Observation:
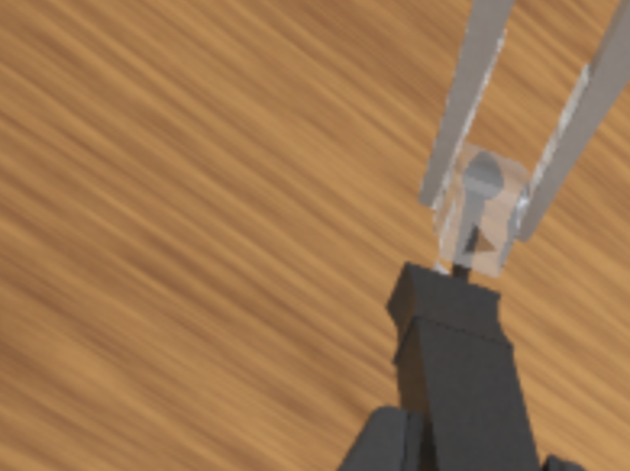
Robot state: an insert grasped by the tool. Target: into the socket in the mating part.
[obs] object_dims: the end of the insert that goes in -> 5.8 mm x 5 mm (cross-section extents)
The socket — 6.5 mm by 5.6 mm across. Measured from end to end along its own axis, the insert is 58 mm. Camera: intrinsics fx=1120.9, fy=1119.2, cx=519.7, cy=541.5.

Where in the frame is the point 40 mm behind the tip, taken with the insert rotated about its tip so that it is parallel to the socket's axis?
[419, 441]

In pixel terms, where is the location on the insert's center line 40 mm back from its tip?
[468, 439]

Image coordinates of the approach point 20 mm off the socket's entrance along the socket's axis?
[472, 303]

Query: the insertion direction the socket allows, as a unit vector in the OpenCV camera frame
[0.01, -0.69, 0.72]

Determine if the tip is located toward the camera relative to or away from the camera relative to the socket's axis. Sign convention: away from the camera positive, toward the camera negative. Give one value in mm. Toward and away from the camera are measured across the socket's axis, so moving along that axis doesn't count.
-8.6

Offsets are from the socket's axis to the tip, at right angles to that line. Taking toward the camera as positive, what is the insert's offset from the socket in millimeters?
8.6 mm

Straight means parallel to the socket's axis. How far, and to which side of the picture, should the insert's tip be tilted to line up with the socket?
9° to the right

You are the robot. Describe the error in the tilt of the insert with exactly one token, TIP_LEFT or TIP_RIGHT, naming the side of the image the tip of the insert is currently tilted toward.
TIP_LEFT

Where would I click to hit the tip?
[439, 278]

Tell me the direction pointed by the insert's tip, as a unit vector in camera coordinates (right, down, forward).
[-0.14, -0.68, 0.71]

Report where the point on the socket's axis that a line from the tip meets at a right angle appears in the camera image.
[470, 329]

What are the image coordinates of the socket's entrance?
[477, 243]

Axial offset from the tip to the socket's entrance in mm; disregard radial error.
27.8 mm

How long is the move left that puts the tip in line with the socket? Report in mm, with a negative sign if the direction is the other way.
-5.7

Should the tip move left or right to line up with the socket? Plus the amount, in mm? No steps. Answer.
right, 5.7 mm

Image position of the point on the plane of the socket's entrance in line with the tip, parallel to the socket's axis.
[450, 194]
